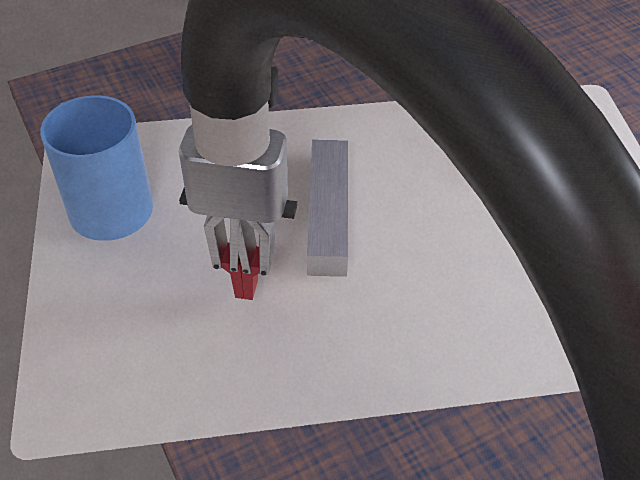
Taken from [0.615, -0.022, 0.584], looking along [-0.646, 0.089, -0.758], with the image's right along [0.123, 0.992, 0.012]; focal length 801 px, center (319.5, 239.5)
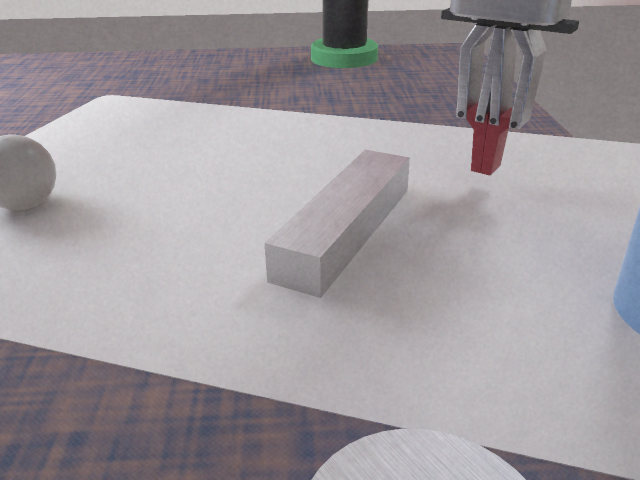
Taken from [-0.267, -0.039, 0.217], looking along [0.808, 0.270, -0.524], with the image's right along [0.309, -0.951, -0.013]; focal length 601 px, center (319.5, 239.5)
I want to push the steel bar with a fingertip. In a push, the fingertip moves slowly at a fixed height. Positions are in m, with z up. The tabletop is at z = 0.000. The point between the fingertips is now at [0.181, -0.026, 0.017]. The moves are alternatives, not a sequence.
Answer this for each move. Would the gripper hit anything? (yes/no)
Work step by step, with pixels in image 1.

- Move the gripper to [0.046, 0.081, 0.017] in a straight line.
Path of the gripper's tip: [246, 288] to [345, 172]
Height above the table: 0.017 m to 0.017 m
After 0.082 m, a finger hits the steel bar at [309, 215].
Answer: yes

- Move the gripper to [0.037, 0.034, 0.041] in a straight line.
Path of the gripper's tip: [246, 288] to [297, 152]
Height above the table: 0.017 m to 0.041 m
Nothing is in the way.
Answer: no
